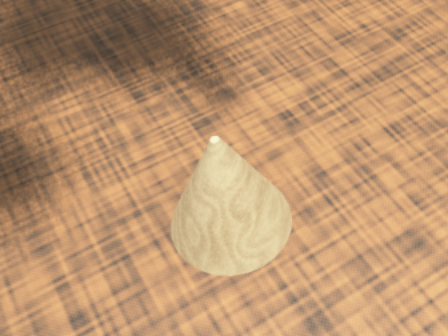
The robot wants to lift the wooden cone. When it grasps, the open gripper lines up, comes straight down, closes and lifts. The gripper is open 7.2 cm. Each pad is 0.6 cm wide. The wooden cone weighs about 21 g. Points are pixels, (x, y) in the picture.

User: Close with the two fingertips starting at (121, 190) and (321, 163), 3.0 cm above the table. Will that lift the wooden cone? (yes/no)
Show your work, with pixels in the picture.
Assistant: Way in: clear.
The fingers overlap it by 2.0 cm from their tips.
Width at the pads: 2.0 cm
Once gripped, the pads press on it about 25° from head-on.
Weight: about 21 g
Center of mass: (227, 202), 0.0 cm horizontally from the middle of where it's gripped
The pads can hold that.
Answer: yes
